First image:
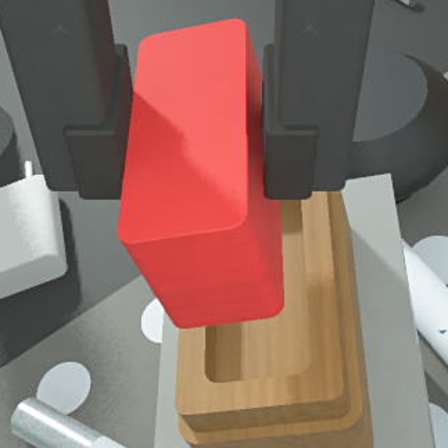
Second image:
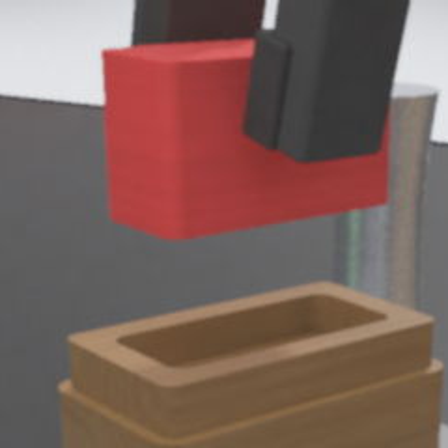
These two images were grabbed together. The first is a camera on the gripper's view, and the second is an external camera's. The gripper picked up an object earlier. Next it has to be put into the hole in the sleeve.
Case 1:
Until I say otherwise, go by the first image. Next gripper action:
It's lined up and straight, so slide it straight in.
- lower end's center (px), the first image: (228, 214)
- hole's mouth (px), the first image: (255, 272)
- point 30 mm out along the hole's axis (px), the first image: (213, 176)
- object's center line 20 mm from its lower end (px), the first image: (195, 139)
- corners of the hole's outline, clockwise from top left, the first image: (209, 191), (299, 177), (312, 372), (203, 384)
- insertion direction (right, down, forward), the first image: [0.25, 0.61, 0.75]
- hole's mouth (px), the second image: (256, 327)
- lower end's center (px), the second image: (254, 210)
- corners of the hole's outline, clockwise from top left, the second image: (108, 338), (322, 292), (395, 317), (177, 371)
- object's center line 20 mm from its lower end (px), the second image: (252, 79)
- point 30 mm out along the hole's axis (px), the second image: (254, 141)
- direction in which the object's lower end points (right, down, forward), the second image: [-0.02, 0.92, 0.40]
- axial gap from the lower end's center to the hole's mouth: 19 mm
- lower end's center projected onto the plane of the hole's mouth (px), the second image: (255, 327)
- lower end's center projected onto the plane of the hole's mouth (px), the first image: (254, 273)
